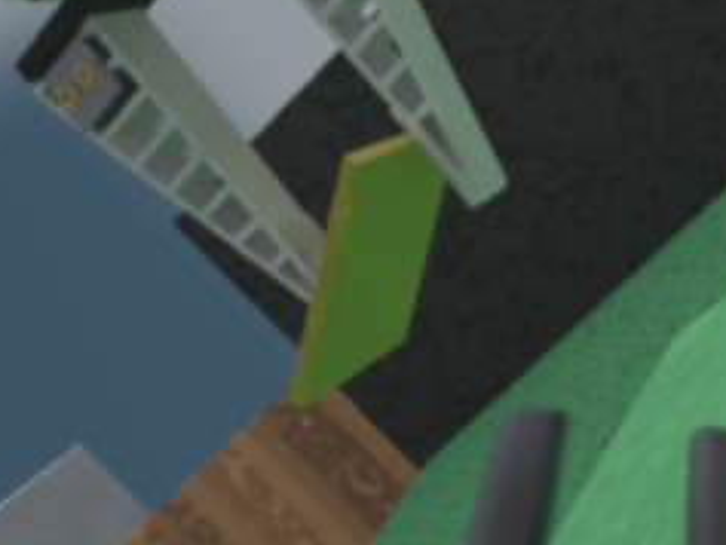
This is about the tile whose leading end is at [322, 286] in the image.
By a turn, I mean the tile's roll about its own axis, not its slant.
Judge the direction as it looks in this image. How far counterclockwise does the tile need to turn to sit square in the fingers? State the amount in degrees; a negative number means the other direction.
-29
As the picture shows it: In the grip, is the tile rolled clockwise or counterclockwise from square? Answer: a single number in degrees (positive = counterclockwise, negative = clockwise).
29
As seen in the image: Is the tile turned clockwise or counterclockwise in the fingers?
Counterclockwise
